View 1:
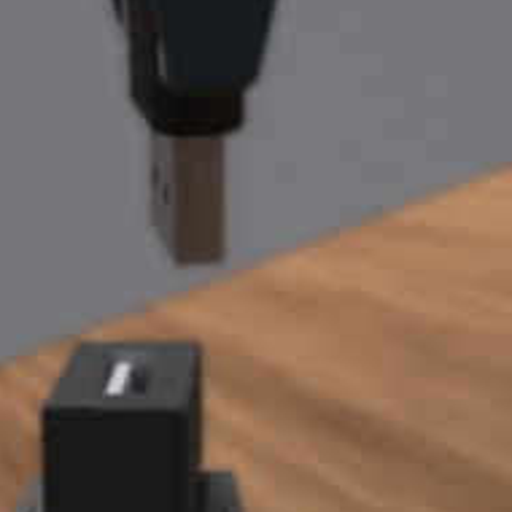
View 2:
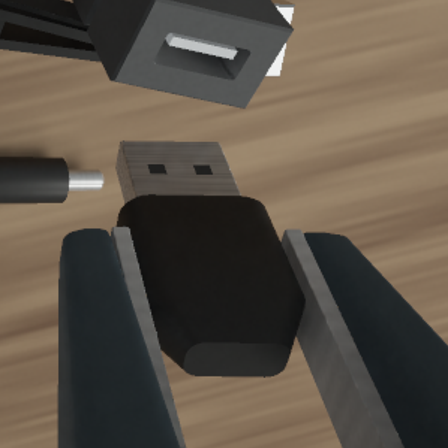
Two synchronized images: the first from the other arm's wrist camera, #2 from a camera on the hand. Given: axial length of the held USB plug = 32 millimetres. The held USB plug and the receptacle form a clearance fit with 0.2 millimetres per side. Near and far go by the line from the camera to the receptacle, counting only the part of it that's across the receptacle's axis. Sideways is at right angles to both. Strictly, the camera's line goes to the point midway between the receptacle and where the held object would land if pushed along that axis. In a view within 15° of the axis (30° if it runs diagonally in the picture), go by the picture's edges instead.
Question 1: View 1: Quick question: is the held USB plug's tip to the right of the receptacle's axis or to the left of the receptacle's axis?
right
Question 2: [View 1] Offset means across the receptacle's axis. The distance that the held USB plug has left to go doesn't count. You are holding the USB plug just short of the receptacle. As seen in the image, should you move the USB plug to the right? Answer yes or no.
No
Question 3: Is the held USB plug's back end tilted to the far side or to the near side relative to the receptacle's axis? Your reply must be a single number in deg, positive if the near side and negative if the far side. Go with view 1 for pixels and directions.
6
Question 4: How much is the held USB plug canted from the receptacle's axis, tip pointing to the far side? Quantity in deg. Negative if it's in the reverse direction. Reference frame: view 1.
6
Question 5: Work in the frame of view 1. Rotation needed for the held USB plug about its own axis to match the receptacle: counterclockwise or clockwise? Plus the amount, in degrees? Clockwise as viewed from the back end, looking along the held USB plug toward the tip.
clockwise, 17°
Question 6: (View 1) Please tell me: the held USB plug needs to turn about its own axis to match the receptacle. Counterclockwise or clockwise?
clockwise
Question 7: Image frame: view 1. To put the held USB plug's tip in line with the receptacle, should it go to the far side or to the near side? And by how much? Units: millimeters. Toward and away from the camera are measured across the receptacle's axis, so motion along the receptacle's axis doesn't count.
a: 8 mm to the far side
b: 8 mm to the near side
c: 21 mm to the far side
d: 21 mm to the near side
a
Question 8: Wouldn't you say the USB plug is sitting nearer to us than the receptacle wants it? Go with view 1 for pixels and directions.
Yes
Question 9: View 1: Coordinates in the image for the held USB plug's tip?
(186, 243)
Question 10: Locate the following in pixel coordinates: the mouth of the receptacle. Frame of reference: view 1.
(127, 371)
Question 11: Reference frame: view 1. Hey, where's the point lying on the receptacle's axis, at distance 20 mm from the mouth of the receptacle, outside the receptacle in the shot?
(123, 171)
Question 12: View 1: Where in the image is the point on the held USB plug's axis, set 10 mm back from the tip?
(185, 136)
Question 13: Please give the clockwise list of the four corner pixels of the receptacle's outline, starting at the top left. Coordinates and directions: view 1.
(110, 351), (159, 351), (145, 393), (92, 393)
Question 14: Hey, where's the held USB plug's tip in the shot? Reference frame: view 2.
(166, 154)
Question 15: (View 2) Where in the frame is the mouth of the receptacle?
(202, 57)
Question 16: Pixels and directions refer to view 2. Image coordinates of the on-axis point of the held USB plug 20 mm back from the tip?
(206, 271)
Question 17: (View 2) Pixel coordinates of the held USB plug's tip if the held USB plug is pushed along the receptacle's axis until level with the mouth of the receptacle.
(132, 85)
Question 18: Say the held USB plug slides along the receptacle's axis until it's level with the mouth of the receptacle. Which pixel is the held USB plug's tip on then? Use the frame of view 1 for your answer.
(187, 397)
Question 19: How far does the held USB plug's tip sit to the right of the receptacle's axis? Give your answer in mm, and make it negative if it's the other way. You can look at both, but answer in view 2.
-10
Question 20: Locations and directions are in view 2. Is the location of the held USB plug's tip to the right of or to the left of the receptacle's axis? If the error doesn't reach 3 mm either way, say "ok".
left
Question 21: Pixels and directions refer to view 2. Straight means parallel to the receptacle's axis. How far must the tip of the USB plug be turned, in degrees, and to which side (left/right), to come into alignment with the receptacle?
5 degrees, left
